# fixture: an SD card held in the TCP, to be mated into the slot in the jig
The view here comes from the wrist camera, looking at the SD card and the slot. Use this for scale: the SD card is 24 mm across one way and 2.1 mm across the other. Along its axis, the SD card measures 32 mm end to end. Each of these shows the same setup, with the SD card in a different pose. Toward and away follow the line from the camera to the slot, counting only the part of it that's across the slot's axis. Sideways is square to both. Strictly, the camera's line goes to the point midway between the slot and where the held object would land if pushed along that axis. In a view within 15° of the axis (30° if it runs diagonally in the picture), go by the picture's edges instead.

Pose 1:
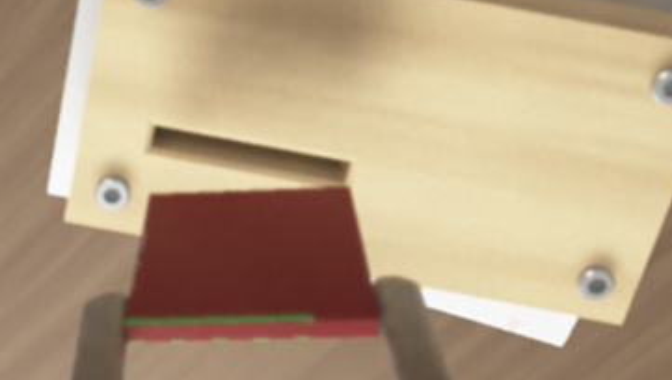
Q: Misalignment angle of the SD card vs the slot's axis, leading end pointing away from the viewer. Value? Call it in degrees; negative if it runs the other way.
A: 3
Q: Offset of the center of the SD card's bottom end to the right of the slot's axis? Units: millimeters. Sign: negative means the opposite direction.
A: -1
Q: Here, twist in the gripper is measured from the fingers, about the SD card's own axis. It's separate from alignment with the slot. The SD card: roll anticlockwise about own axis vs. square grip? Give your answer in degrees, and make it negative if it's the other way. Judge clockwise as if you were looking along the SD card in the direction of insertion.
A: -1
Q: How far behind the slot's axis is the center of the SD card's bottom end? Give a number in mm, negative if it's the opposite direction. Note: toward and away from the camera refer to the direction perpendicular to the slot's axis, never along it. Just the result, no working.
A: 2
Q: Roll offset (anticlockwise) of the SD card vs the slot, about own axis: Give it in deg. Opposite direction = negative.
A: 15
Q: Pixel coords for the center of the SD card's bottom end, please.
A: (249, 196)
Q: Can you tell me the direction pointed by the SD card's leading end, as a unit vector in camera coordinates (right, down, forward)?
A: [0.09, -0.34, 0.94]
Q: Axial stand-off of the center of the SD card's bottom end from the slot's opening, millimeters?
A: 7 mm

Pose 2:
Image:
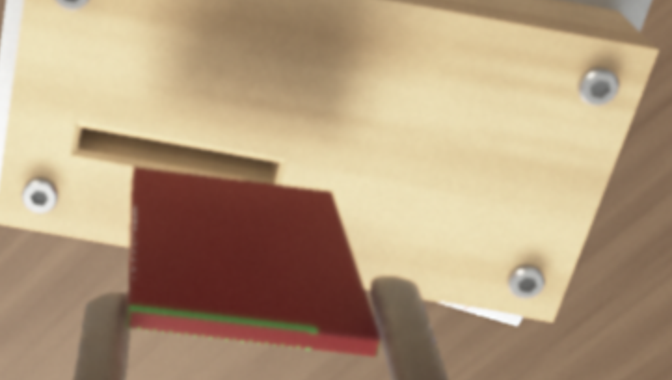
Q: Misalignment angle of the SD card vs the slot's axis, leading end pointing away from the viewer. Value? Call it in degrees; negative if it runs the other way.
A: 1
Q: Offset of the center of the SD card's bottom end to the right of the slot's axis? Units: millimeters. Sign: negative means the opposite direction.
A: 6
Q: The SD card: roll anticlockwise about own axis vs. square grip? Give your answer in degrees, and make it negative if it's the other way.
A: -13
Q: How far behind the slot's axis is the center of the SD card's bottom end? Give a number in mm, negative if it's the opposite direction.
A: 1
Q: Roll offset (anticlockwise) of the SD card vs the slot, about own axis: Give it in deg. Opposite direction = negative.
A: 2
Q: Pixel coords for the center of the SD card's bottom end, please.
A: (231, 185)
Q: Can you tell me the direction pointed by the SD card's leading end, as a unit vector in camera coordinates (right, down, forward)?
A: [0.01, -0.39, 0.92]
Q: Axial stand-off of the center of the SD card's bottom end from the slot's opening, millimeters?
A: 5 mm

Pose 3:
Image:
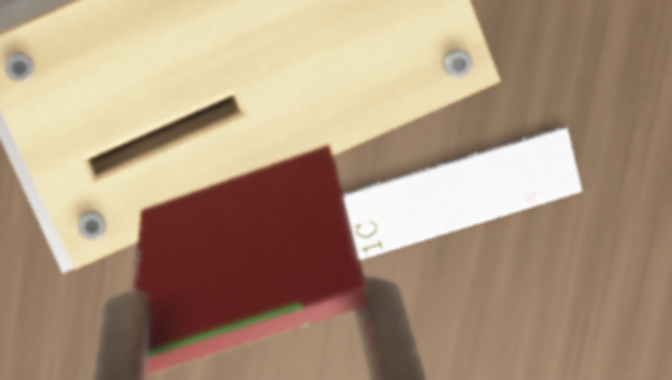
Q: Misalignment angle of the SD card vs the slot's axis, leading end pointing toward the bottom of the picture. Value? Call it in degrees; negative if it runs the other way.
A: -15
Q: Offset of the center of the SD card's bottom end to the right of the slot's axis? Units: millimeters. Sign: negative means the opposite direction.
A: 5
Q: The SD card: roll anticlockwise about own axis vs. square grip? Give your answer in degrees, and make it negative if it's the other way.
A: 17
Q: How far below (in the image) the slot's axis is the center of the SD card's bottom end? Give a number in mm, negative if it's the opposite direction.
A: -1
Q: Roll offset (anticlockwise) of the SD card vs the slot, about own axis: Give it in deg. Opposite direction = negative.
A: -1
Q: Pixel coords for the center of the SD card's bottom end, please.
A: (236, 183)
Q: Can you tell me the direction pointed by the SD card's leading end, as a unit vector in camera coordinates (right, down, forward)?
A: [0.05, -0.40, 0.91]
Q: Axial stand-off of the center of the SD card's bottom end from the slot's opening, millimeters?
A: Unclear when looking along the axis: roughly 28 to 48 mm. A look from the side would settle it.

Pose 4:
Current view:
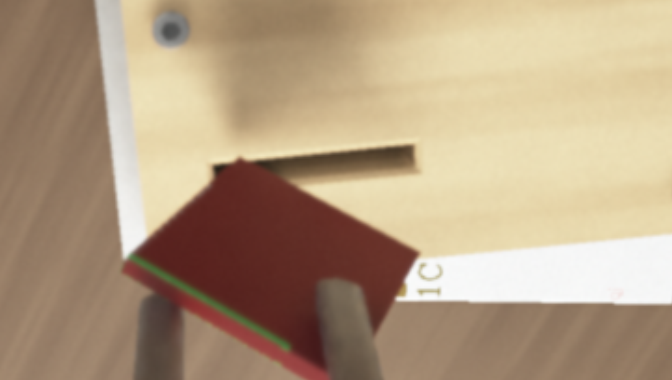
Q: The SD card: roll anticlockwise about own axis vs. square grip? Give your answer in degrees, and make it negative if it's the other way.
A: -27
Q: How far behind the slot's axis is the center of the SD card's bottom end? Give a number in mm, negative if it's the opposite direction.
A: 3
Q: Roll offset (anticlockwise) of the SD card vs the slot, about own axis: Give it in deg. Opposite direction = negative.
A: -27
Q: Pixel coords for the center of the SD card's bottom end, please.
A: (325, 209)
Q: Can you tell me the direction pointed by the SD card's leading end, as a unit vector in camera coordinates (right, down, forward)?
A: [0.42, -0.29, 0.86]
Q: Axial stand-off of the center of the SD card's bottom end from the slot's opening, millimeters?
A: 7 mm

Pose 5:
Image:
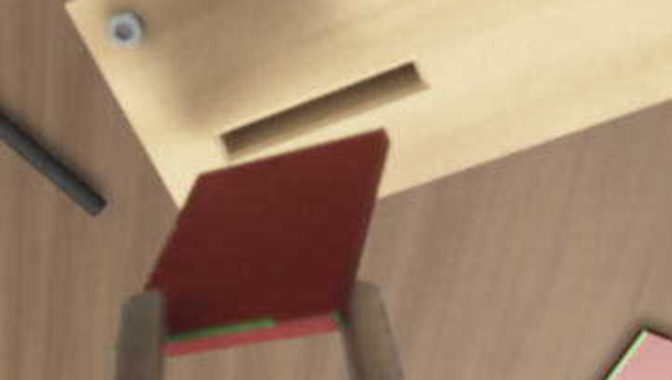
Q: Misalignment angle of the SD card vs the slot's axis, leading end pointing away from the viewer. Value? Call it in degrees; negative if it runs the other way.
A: -6
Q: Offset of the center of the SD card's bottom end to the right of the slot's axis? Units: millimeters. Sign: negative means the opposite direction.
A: -3
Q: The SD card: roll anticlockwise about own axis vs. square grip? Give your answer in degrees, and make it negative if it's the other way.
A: 21
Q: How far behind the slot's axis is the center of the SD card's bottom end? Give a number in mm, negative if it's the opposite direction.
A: 4
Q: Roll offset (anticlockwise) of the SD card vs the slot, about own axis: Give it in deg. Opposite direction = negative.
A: -1
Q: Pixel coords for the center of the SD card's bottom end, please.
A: (291, 157)
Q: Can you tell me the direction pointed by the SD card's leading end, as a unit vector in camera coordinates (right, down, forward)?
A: [0.31, -0.53, 0.79]
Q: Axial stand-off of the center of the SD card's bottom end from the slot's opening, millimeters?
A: 5 mm

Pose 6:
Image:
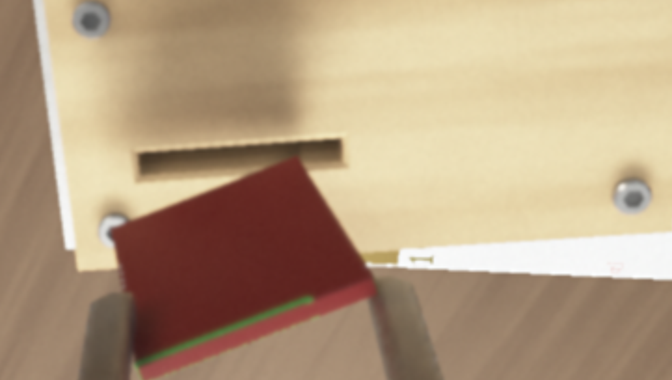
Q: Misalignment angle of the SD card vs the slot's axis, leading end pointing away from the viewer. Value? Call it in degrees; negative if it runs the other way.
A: 0
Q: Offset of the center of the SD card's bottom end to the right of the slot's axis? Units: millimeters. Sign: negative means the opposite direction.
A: -4
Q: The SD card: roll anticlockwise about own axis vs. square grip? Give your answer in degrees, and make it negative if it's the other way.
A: 15
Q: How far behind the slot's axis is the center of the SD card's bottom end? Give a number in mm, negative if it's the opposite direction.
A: 3
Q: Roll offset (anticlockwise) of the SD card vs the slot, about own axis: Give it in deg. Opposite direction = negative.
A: 15
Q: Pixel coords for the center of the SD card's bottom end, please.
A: (206, 198)
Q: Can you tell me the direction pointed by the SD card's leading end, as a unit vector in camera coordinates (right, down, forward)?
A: [-0.09, -0.33, 0.94]
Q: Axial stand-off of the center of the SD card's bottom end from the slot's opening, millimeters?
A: 4 mm

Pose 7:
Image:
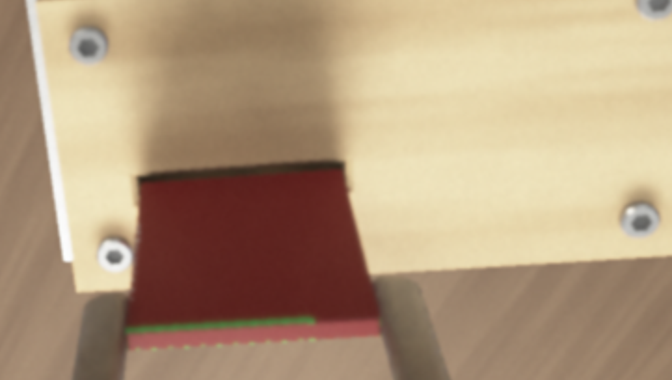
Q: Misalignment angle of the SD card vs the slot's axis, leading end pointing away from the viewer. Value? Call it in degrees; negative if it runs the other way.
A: 0
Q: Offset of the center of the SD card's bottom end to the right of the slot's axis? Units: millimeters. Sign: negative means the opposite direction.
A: 0
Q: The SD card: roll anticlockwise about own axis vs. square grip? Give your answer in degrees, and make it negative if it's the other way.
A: 0
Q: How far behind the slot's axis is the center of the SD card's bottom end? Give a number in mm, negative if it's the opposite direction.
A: 0
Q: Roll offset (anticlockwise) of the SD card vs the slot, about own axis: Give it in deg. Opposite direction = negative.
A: 0
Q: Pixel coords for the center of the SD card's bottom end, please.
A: (241, 183)
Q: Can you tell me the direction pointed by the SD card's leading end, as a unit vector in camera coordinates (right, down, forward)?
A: [0.05, -0.40, 0.91]
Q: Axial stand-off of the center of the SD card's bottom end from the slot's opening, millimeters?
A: 0 mm

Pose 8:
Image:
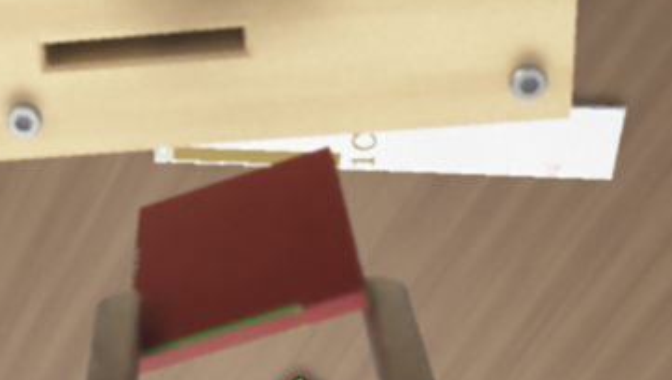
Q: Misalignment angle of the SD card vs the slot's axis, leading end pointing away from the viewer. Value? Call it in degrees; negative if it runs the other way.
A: 0
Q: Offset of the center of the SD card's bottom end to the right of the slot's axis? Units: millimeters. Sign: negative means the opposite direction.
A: 11
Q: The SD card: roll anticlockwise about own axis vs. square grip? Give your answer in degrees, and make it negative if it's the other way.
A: 16
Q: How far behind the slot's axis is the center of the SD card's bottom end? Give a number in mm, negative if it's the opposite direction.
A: 13
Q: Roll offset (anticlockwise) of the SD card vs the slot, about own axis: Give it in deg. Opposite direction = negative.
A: 16
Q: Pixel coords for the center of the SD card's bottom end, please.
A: (235, 183)
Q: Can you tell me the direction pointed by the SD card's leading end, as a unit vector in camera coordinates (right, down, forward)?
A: [0.05, -0.41, 0.91]
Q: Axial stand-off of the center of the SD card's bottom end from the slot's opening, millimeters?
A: 10 mm
